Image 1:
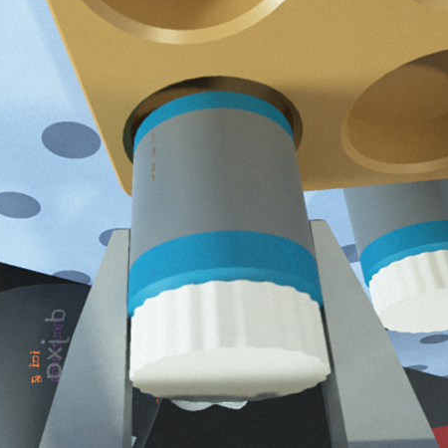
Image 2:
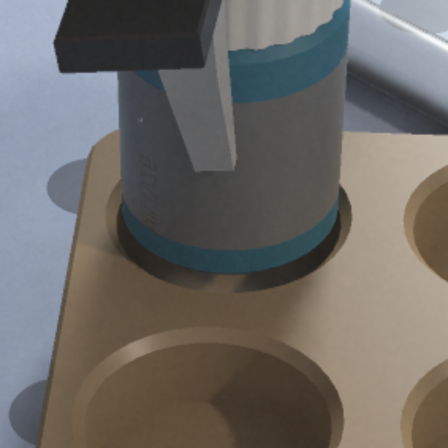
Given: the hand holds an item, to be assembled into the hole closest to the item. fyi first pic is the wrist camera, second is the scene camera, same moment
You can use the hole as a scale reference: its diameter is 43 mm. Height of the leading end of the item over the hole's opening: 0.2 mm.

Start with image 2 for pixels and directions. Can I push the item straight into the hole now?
Yes. It's lined up and straight, so slide it straight in.
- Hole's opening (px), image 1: (212, 141)
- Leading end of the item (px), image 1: (212, 141)
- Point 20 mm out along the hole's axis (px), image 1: (216, 205)
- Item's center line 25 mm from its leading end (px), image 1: (218, 223)
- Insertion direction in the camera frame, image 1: [-0.02, -0.81, 0.58]
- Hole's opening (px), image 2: (228, 213)
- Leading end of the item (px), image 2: (229, 212)
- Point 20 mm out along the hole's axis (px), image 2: (229, 125)
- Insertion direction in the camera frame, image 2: [0.02, 0.67, 0.74]
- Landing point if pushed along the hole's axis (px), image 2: (229, 213)
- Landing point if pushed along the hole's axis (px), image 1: (212, 141)
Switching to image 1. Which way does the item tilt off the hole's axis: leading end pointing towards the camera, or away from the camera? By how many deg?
0.0°
